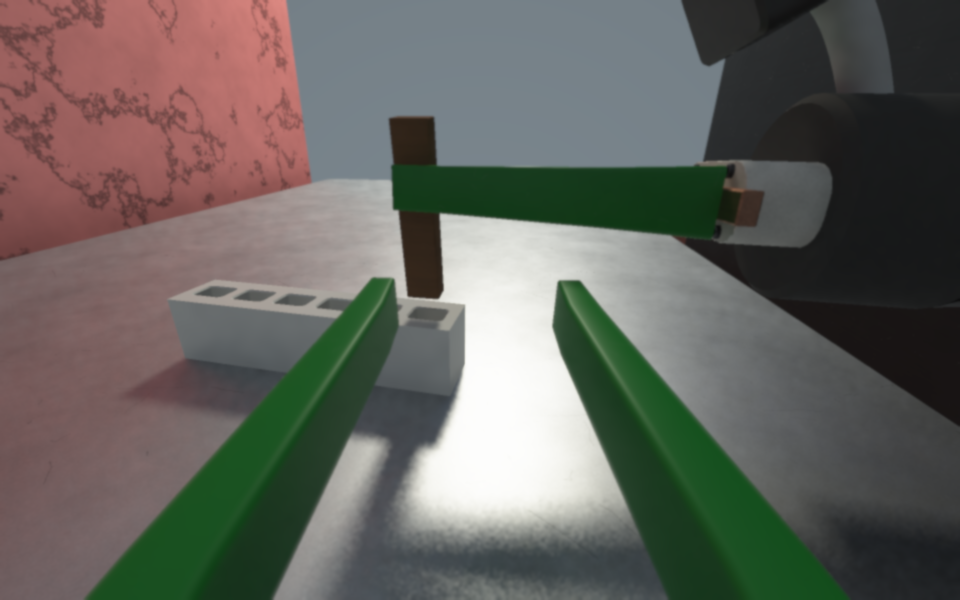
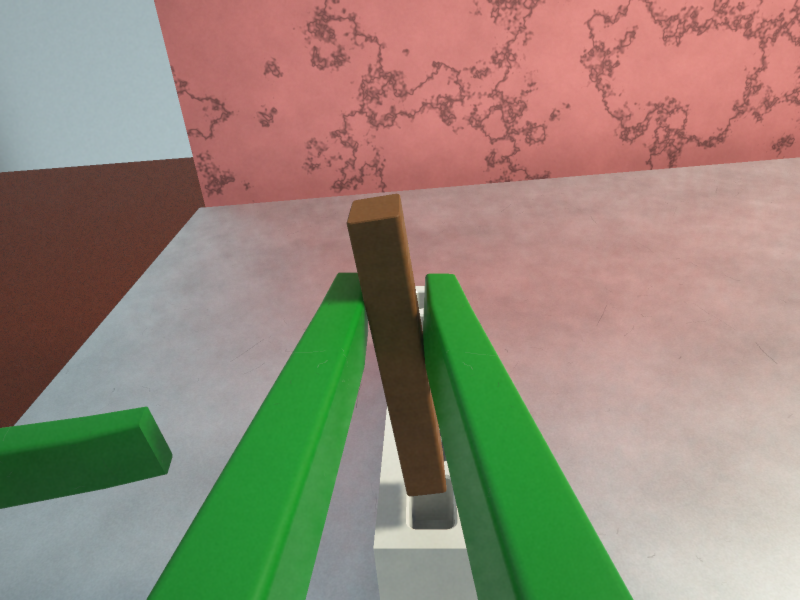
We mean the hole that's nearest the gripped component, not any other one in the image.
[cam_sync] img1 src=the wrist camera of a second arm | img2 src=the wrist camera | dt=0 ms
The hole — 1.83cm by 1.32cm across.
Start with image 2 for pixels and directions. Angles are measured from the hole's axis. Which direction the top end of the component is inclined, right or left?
It is inclined to the left.

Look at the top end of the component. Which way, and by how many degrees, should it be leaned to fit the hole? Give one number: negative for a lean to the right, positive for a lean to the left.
-6°
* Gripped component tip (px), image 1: (426, 293)
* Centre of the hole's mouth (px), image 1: (428, 313)
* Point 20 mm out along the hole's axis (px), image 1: (426, 276)
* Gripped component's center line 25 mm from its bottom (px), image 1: (422, 245)
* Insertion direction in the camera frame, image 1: [-0.01, 0.92, 0.39]
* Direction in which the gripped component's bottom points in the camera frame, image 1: [0.01, 0.88, 0.48]
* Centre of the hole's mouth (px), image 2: (431, 500)
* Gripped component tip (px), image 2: (425, 472)
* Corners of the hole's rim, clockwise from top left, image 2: (409, 476), (452, 476), (455, 527), (408, 527)
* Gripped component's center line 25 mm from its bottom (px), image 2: (412, 404)
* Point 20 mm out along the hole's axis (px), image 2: (429, 450)
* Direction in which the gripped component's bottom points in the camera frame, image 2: [0.16, 0.87, 0.46]
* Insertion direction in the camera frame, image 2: [0.06, 0.88, 0.47]
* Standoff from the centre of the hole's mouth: 11 mm
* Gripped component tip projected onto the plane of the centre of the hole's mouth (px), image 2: (427, 500)
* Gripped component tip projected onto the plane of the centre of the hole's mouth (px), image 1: (426, 314)
